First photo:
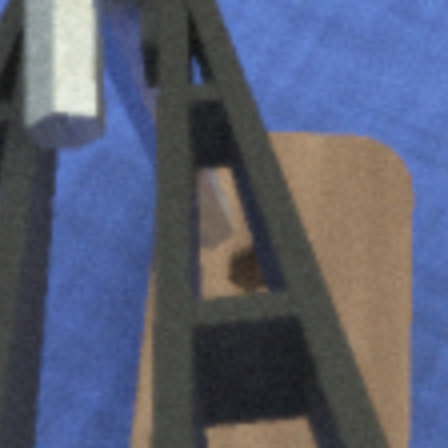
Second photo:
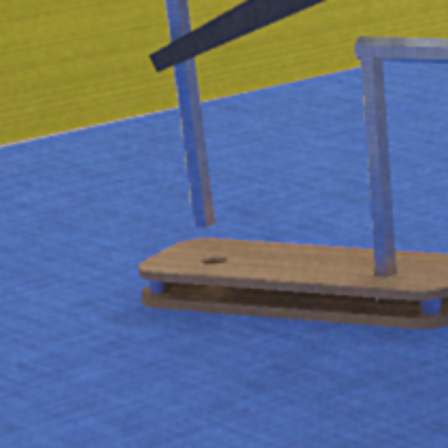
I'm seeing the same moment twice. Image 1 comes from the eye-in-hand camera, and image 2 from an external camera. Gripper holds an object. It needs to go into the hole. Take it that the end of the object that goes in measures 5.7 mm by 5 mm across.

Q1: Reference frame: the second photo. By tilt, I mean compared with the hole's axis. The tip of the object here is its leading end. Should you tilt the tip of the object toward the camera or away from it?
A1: toward
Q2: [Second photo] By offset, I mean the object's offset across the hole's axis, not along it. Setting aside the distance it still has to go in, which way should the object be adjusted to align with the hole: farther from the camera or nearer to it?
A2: Farther
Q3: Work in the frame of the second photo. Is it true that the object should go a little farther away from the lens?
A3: Yes
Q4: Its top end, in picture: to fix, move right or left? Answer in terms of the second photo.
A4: right
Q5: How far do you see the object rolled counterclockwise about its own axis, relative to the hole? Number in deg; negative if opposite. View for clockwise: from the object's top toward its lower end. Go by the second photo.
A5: 9
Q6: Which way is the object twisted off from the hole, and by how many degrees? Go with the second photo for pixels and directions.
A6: Counterclockwise, 9°
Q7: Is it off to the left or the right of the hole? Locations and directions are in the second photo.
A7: left
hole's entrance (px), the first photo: [251, 265]
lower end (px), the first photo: [210, 228]
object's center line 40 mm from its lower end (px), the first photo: [124, 32]
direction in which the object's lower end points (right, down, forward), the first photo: [0.16, 0.54, 0.82]
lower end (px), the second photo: [204, 224]
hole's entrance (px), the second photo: [214, 260]
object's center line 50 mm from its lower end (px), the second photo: [179, 24]
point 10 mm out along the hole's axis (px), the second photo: [210, 220]
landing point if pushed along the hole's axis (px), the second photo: [208, 264]
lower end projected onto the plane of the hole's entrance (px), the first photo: [217, 267]
